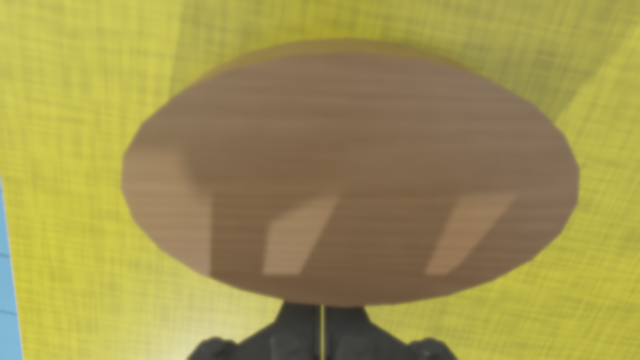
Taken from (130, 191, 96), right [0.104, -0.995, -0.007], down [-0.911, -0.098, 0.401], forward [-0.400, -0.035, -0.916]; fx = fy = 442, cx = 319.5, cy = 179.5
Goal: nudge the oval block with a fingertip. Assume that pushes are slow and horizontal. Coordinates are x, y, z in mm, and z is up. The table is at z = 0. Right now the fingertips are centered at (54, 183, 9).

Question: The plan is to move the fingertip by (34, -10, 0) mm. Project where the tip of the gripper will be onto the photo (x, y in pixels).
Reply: (383, 203)

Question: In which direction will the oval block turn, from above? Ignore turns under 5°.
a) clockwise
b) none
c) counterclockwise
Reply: c

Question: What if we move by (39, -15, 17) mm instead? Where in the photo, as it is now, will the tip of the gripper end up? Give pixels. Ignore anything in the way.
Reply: (428, 220)
